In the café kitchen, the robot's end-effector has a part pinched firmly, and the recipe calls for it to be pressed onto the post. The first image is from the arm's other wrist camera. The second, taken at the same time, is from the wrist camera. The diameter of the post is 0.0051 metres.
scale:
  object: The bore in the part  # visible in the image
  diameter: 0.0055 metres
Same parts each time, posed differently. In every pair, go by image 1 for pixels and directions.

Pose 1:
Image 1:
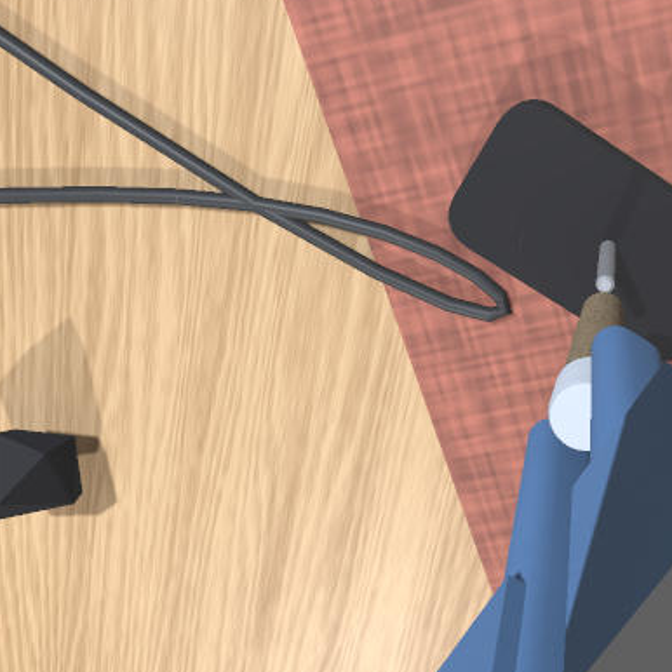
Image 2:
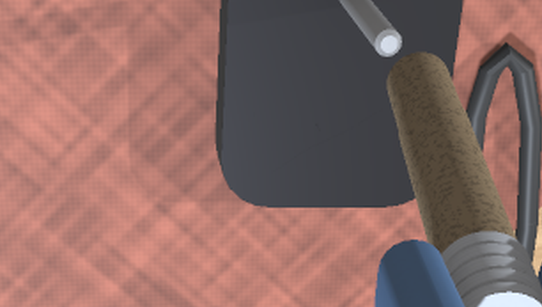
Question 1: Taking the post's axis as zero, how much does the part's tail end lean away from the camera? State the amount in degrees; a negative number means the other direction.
-7.8
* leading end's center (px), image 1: (603, 312)
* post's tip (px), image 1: (605, 285)

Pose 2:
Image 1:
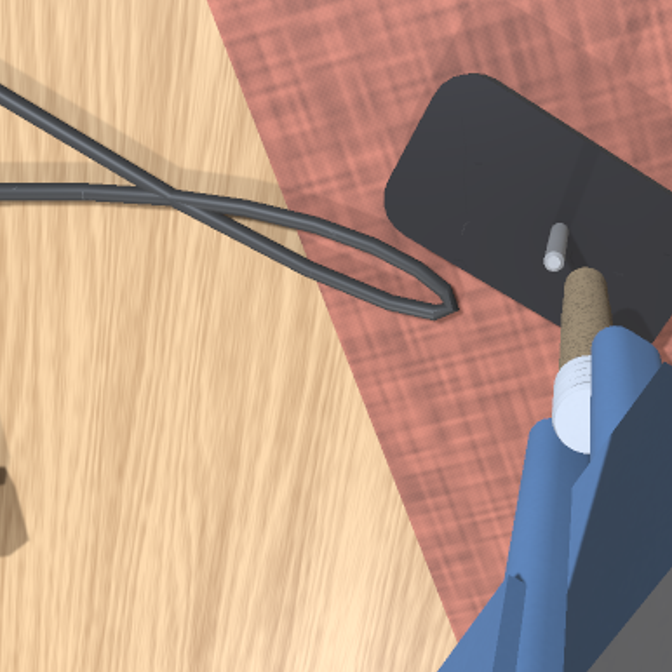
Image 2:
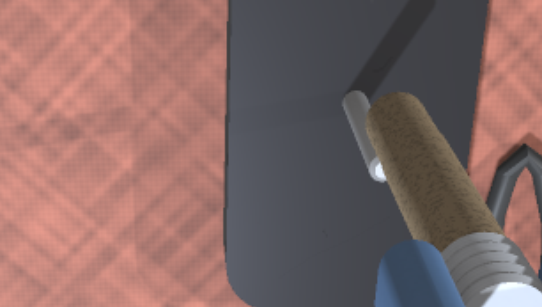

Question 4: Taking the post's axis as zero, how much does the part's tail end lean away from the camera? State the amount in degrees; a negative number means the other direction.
0.5
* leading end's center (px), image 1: (585, 287)
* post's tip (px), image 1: (553, 262)

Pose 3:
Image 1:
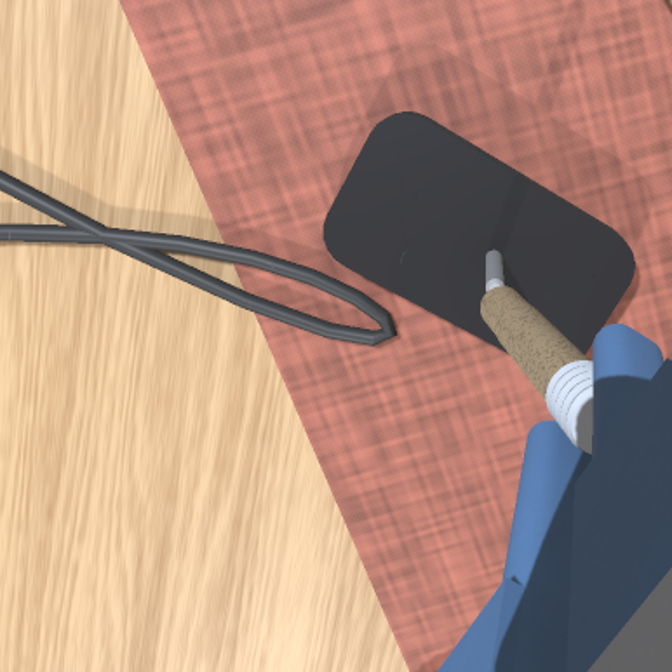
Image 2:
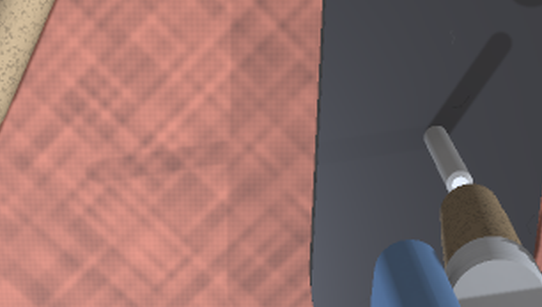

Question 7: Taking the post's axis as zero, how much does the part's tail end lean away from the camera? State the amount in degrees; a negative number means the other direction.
-1.1
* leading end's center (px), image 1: (501, 306)
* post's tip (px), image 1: (495, 288)

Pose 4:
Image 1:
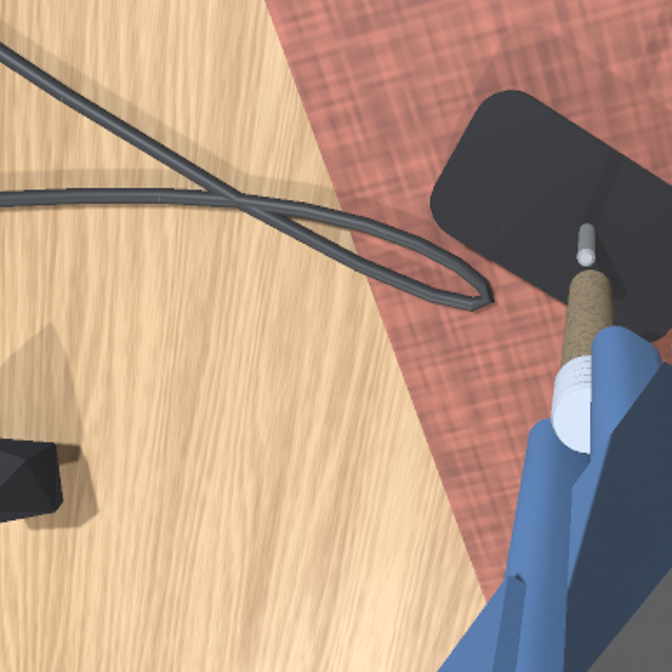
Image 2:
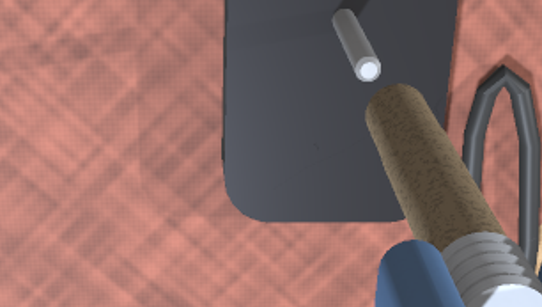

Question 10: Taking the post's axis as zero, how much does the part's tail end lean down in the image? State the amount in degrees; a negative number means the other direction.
0.0
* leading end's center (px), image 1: (590, 290)
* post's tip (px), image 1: (586, 258)
